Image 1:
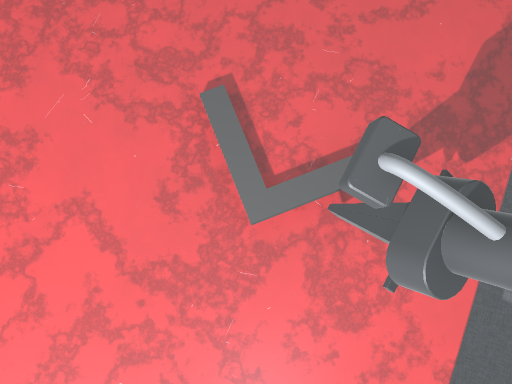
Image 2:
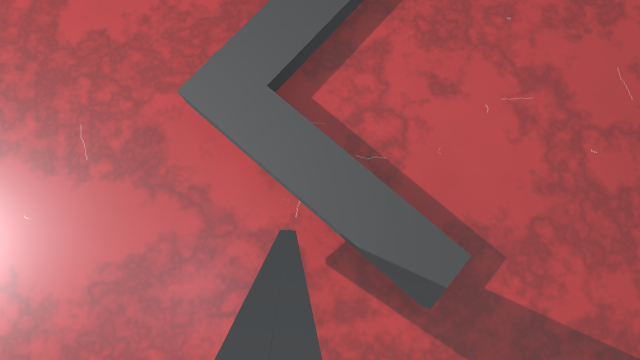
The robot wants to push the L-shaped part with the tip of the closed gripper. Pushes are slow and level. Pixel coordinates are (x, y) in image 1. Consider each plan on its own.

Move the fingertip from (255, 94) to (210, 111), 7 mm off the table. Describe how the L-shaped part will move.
It slides, and turns counterclockwise by about 15° (seen from above).

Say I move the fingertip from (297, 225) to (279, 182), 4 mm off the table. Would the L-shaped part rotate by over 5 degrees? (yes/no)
no

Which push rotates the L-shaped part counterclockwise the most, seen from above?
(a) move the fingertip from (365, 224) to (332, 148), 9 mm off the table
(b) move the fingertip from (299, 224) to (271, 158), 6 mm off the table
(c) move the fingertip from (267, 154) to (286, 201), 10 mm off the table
(a)
